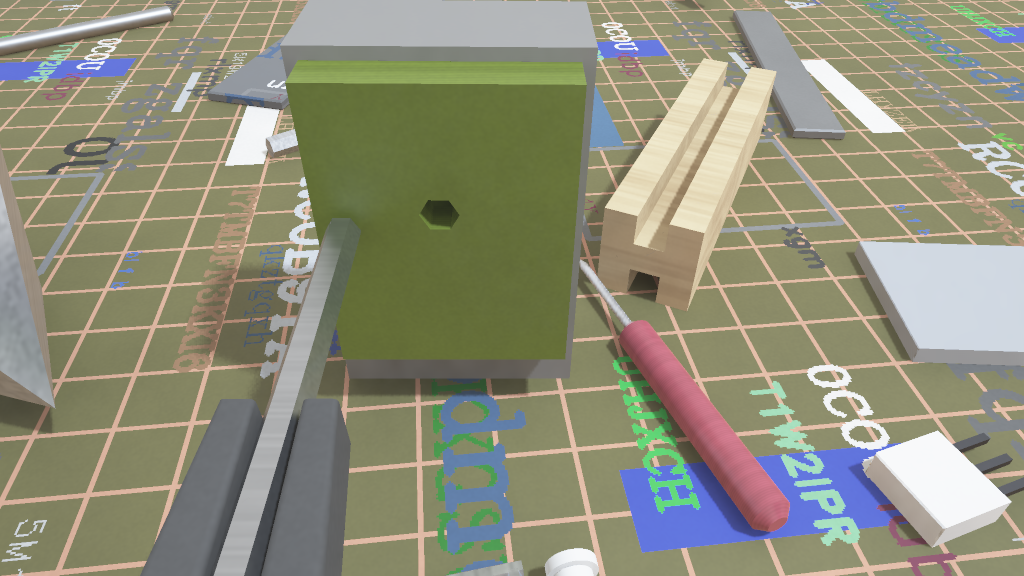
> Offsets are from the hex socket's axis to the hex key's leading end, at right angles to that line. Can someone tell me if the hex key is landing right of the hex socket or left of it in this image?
It's landing left of it.

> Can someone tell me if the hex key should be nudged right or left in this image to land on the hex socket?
It should be nudged right.

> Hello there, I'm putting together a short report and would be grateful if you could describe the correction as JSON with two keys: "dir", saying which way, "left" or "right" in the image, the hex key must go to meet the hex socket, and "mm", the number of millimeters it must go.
{"dir": "right", "mm": 14.1}

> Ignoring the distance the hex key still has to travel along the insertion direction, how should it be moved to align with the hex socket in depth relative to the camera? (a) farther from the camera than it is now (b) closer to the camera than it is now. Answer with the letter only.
b

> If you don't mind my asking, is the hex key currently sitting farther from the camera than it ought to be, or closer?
farther

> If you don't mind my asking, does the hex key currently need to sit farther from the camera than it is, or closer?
closer
